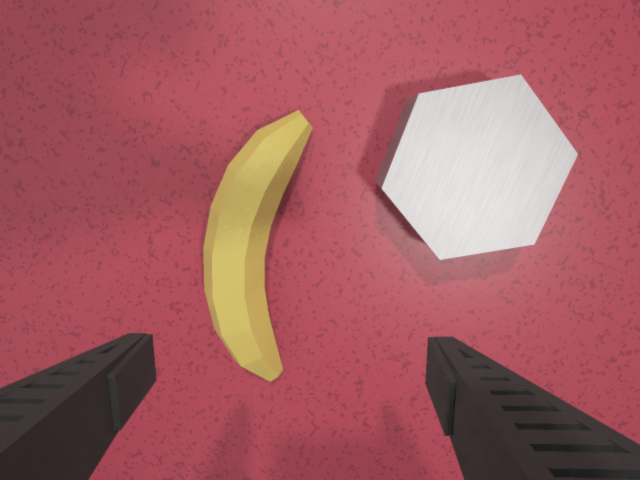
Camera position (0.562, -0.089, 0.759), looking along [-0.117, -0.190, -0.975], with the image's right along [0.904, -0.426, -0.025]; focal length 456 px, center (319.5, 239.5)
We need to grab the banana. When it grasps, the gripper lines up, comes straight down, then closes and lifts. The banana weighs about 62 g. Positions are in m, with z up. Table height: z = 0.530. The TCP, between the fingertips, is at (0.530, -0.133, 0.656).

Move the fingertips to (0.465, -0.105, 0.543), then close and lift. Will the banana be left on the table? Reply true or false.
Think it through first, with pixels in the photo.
Open fingertips: (99, 252) and (233, 253)
Their height above the table: 0.013 m
Way in: a finger hits the banana at (228, 259).
Answer: true

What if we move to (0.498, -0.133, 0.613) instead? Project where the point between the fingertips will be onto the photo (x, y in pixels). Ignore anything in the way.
(216, 335)

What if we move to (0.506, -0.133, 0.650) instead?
(210, 381)
